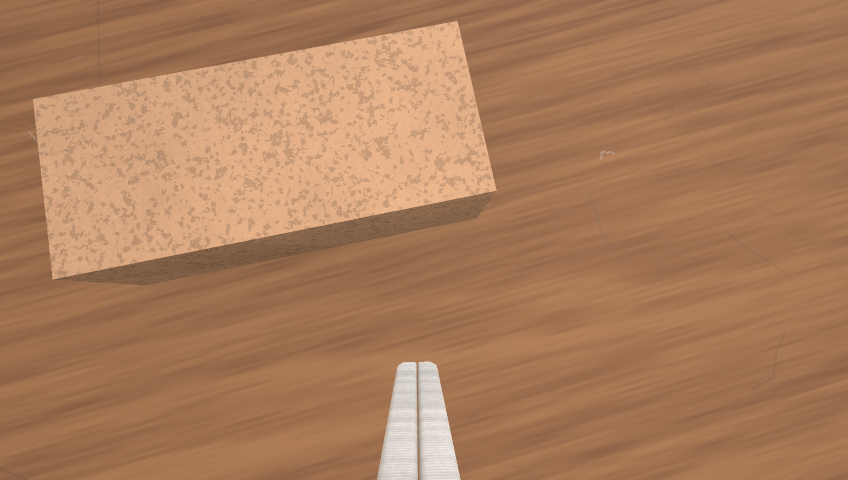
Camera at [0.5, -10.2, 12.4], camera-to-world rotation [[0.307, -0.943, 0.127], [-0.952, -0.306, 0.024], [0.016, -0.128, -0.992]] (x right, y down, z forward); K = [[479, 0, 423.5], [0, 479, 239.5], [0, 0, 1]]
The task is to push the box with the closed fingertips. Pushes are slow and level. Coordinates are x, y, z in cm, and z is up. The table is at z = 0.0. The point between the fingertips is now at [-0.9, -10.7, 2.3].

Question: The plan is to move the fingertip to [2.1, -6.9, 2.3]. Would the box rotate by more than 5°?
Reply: No

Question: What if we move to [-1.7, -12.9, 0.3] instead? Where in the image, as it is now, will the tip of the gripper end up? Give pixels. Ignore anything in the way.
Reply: [493, 423]
